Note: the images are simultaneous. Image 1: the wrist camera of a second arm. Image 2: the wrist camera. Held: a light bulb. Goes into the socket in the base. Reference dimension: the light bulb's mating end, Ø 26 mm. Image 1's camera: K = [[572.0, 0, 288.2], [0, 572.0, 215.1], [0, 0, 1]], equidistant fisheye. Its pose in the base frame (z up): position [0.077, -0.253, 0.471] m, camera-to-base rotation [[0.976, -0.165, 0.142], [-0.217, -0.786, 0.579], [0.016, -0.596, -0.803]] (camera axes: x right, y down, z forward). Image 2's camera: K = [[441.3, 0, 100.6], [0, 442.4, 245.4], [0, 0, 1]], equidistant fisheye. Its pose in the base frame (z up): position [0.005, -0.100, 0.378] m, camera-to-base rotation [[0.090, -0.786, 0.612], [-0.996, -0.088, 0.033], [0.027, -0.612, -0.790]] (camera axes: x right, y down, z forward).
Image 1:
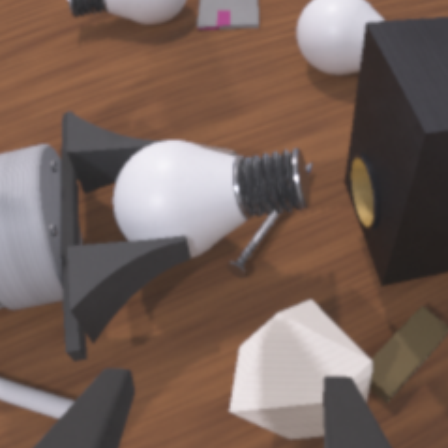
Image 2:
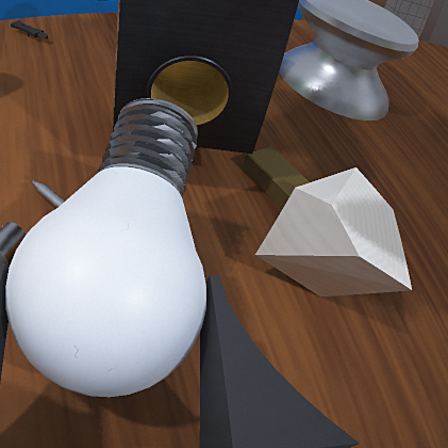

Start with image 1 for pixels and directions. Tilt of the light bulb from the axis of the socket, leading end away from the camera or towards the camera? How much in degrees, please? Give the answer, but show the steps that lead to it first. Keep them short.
If it were straight, the light bulb would be seen about 80° from end-on
It's seen about 99° from end-on
Its rear end leans 99 - 80 = 19° away from the camera, so its leading end points towards the camera
Final answer: 19 degrees towards

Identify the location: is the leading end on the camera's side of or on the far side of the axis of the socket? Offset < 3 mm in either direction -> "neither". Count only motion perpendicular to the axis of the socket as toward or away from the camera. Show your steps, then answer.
Image 1: leading end at x=304, y=178, socket at x=362, y=192
Image 2: leading end at x=158, y=124, socket at x=189, y=94
Let g be the gap along the axis, d the offset away from image 1's camera, and s the offset downward in image 1
s ≈ -9.2 mm
In image 1 it looks 21.9 mm out along the axis: 0.96 g + 0.27 d + 0.01 s = 21.9
In image 2 it looks -10.7 mm across the axis (right is positive): -0.8 d + 0.61 s = -10.7
Solving: g = 21.1 mm, d = 6.4 mm
Final answer: Far side
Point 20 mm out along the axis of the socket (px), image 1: x=313, y=200
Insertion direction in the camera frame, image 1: [0.98, -0.16, 0.14]
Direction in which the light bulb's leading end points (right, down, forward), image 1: [0.97, -0.15, -0.19]
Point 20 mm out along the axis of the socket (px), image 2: x=193, y=128
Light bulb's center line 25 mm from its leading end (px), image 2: x=138, y=191
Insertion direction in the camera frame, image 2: [0.09, -0.79, 0.61]
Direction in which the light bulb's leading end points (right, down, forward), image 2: [0.29, -0.88, 0.37]
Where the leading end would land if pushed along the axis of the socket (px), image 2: x=158, y=89
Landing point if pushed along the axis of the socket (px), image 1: x=354, y=170

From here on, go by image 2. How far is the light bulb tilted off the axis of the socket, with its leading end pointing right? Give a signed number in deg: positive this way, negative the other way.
14

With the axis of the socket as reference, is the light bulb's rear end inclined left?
Yes
